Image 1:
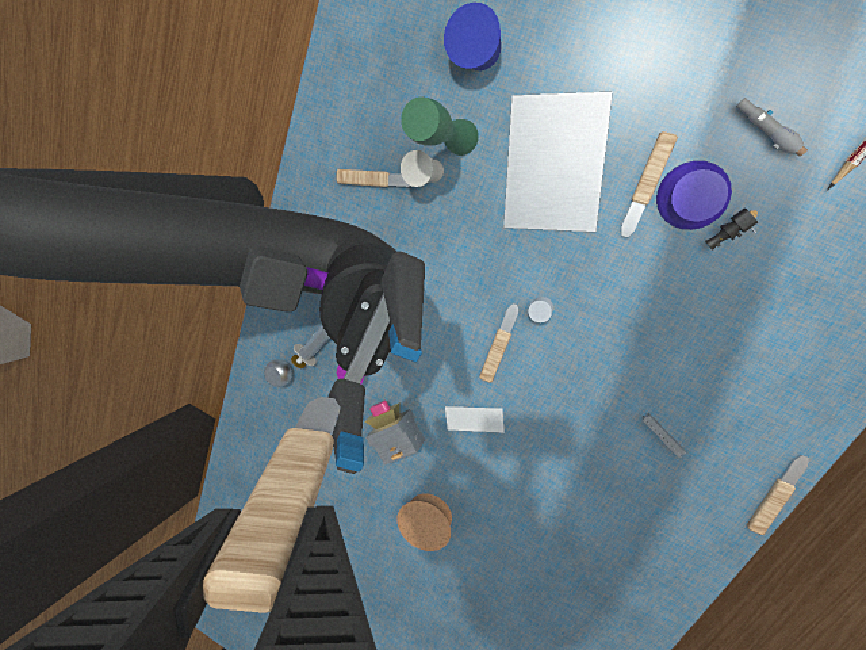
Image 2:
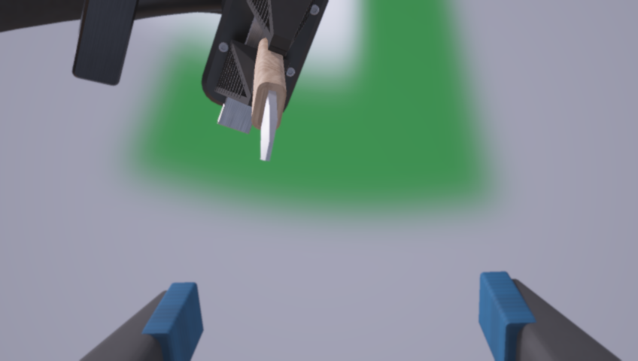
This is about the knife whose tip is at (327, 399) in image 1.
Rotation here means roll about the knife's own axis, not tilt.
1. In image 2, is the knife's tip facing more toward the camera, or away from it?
Toward

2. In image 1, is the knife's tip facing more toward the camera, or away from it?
Away

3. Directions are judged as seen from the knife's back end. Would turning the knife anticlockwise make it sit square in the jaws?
Yes

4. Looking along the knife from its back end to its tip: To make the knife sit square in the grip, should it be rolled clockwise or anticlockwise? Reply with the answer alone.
Anticlockwise
